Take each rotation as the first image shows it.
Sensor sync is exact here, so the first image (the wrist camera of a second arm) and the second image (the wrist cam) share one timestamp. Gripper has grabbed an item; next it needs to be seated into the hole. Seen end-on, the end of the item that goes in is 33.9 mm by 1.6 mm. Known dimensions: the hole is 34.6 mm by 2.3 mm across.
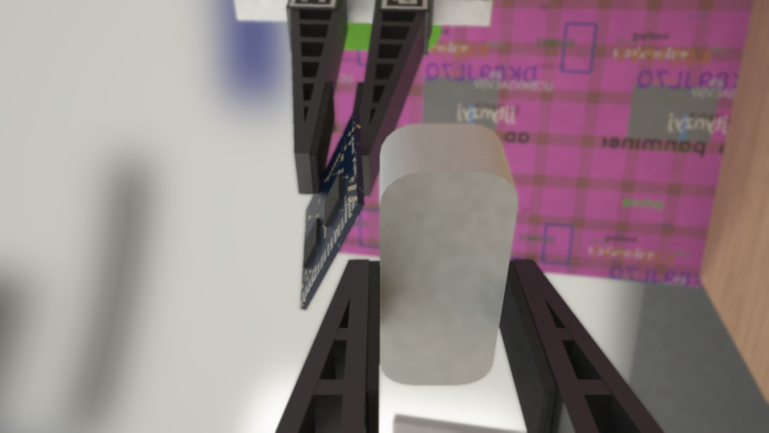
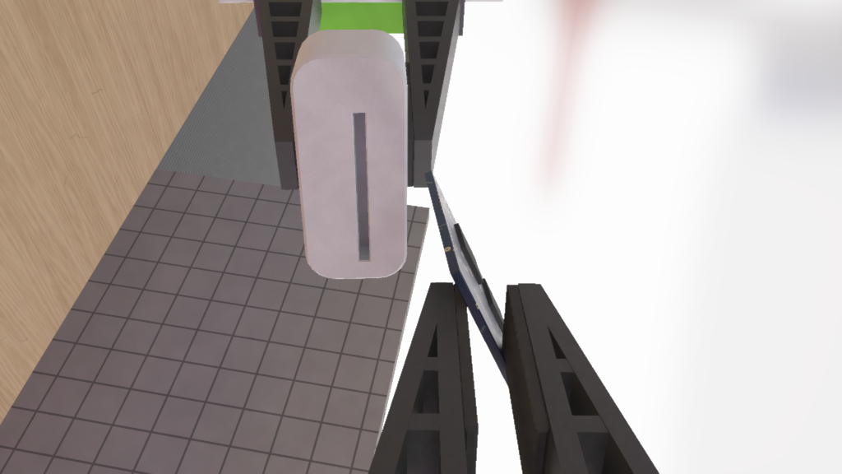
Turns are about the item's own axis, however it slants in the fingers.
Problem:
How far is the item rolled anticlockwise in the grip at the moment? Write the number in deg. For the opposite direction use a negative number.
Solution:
-24

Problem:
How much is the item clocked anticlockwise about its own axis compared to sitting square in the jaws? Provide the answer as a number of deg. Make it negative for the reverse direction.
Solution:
-24
